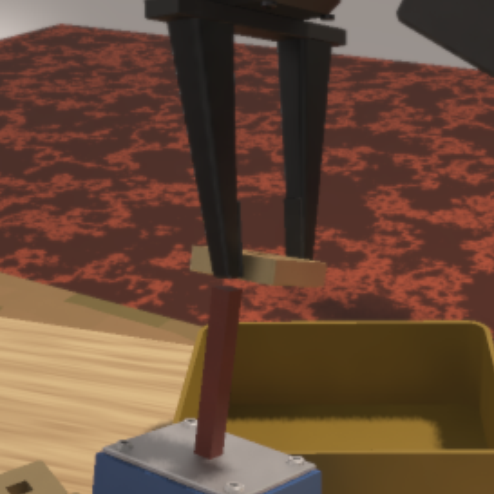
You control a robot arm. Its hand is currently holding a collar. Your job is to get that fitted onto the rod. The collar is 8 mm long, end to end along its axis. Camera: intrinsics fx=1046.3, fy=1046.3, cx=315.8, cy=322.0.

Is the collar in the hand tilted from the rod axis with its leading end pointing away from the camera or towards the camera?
Towards

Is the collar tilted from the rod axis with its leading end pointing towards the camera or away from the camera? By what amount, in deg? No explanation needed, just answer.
Towards, 8°

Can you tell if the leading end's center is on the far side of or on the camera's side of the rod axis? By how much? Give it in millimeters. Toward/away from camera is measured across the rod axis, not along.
Unclear from this view: probably between 11.0 mm to the camera's side and 2.0 mm to the far side. I'd look again from closer, or from another side.

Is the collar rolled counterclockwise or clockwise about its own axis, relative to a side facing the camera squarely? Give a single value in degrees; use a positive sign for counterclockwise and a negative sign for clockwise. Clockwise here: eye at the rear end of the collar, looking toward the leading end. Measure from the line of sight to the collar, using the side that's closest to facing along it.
-34

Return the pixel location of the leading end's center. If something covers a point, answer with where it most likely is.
(257, 278)

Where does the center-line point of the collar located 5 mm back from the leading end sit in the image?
(259, 264)

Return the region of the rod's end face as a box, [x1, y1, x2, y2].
[212, 284, 242, 291]

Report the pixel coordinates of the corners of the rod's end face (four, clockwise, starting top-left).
(212, 286), (225, 284), (242, 289), (229, 291)

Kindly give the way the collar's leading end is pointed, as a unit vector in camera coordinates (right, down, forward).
[-0.14, 0.99, 0.10]

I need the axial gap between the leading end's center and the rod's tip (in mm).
6.3 mm

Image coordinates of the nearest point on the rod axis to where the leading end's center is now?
(229, 270)

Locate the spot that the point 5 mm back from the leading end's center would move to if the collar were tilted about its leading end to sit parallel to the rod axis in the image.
(259, 264)

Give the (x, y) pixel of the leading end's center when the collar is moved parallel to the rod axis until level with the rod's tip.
(255, 296)
